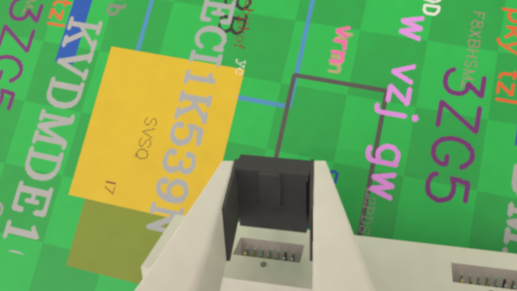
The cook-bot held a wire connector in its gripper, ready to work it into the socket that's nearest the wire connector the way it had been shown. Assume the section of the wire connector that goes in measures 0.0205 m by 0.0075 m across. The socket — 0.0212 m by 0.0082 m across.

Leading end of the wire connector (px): (275, 222)
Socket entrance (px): (269, 249)
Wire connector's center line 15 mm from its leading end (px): (274, 181)
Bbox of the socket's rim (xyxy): [232, 237, 304, 262]
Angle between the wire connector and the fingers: 90°
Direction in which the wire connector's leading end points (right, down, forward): [0.00, 0.91, 0.42]
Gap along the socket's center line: 11 mm
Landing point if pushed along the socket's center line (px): (276, 250)
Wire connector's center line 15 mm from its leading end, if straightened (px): (274, 181)
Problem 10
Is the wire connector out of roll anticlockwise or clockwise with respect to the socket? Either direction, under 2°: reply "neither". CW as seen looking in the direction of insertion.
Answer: neither
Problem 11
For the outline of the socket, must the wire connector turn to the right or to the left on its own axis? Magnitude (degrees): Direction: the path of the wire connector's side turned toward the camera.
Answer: 0°
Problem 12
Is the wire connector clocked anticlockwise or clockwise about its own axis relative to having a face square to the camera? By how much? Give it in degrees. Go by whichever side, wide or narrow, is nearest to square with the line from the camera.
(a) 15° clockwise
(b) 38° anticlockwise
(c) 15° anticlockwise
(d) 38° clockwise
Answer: a
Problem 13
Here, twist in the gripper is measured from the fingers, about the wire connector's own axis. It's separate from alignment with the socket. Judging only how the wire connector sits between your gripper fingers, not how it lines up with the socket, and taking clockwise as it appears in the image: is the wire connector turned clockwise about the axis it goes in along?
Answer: Yes
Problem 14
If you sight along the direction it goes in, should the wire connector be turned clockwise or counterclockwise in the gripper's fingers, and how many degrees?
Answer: Counterclockwise, 10 degrees
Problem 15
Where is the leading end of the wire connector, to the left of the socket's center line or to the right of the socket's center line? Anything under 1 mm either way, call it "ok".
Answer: Right
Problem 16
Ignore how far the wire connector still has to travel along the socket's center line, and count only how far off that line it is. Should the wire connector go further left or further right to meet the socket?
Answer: left
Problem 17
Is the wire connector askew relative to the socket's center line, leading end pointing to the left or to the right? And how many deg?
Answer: 0°
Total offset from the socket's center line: 2 mm
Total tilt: 0°
